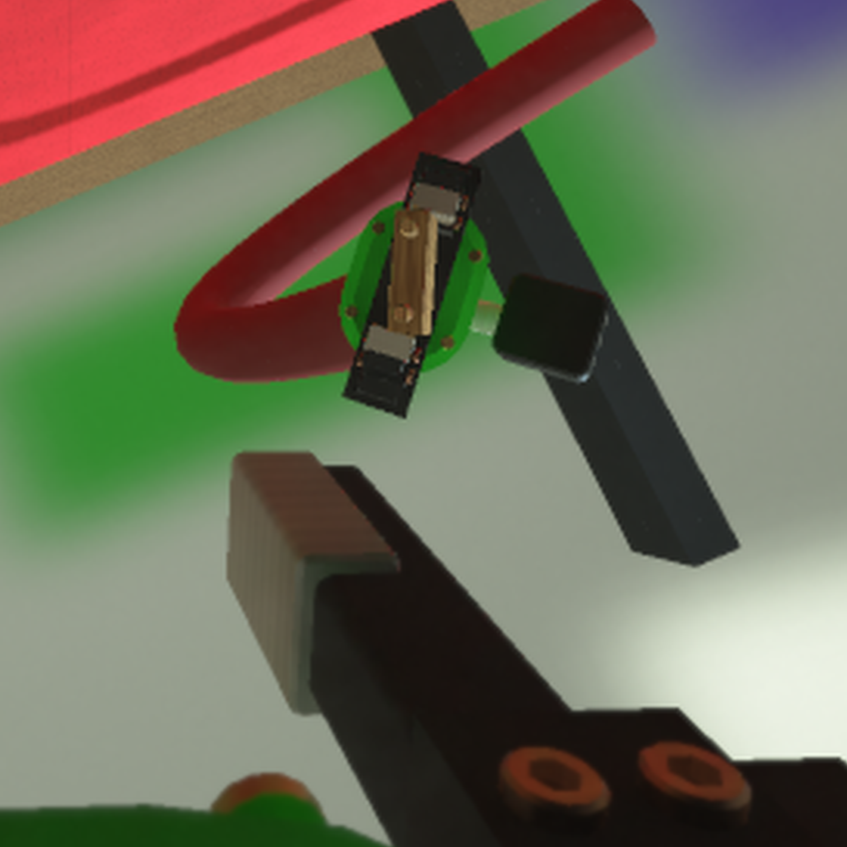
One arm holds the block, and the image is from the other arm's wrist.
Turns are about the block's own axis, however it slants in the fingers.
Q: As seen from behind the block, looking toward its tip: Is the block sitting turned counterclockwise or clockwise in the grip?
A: clockwise
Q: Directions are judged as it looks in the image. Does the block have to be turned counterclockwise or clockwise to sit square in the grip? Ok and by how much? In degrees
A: 13 degrees clockwise
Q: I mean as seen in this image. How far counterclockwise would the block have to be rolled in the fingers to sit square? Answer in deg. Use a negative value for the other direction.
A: -13
